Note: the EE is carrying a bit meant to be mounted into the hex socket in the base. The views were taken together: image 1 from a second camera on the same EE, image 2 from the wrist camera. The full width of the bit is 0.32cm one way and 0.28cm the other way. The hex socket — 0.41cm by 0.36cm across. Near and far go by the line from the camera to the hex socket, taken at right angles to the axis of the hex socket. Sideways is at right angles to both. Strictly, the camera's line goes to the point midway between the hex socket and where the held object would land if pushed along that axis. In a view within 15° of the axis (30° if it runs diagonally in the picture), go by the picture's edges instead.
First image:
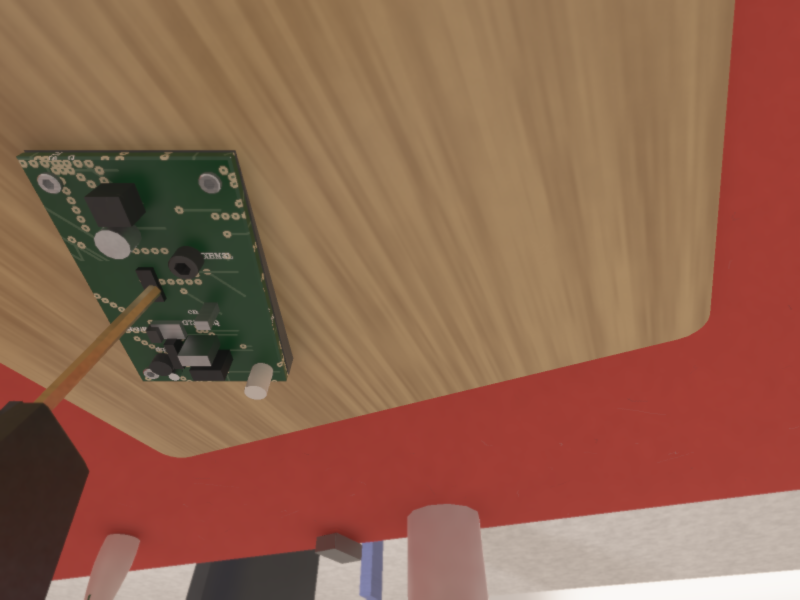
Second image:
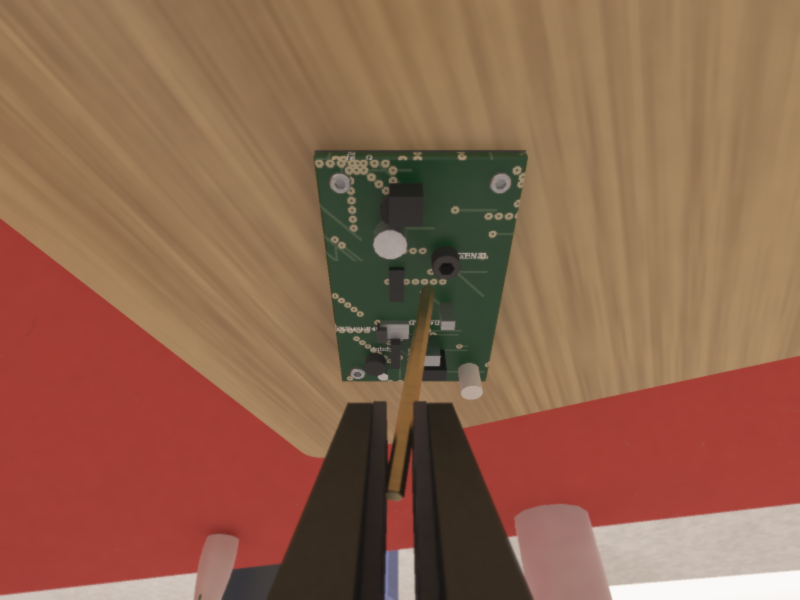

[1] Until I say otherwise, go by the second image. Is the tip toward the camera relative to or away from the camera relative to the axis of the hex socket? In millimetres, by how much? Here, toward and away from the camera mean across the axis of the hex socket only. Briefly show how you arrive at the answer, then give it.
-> The second image: tip at x=428, y=289, hex socket at x=446, y=268
The first image: tip at x=154, y=289, hex socket at x=182, y=268
Let g be the gap along the axis, d the offset away from the second image's camera, and s the offset to the right in the second image
s ≈ -4.9 mm
In the second image it looks 4.2 mm out along the axis: 0.58 g + 0.81 d + 0.03 s = 4.2
In the first image it looks -2.4 mm across the axis (right is positive): 0.76 d + 0.65 s = -2.4
Solving: g = 6.1 mm, d = 1.0 mm
=> 1.0 mm away

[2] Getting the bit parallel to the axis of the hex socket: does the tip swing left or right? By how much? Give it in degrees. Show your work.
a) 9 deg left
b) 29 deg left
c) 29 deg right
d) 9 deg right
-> Tip at x=428, y=289
50 mm back along its center line: x=393, y=495
If it were straight, that would be at x=445, y=499
The difference has a component of 51.1 px left
At about 6.8 px/mm, that's 51.1 / 6.8 = 7.5 mm
Its rear end leans asin(7.5 / 50) = 9° that way, so its tip points right
=> a

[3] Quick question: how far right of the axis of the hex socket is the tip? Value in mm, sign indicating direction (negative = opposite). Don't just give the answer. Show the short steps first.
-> Tip at x=428, y=289, hex socket at x=446, y=268
Gap along the axis ≈ 6.0 mm
Pushed straight in, it lands at x=427, y=274
Its miss has a component of 20.1 px left
Scale that way ≈ 4.11 px/mm
Offset = 20.1 / 4.11 = 4.9 mm
=> -4.9
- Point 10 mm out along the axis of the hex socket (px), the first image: x=165, y=294
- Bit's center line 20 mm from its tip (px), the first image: x=96, y=350
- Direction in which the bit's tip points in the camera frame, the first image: [0.15, -0.62, 0.77]
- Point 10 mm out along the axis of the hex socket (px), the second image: x=450, y=294
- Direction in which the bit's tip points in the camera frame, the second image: [0.15, -0.62, 0.77]
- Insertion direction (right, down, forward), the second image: [0.00, -0.63, 0.78]
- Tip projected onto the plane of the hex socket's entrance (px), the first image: x=165, y=274

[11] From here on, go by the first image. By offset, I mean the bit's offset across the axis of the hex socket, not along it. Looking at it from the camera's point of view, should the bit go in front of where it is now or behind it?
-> front

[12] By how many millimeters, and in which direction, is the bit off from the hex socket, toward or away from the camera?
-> 4.5 mm away from the camera

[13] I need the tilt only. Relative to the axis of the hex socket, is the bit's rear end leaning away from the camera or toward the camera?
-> Away

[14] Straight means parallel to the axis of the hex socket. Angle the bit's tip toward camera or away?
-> away
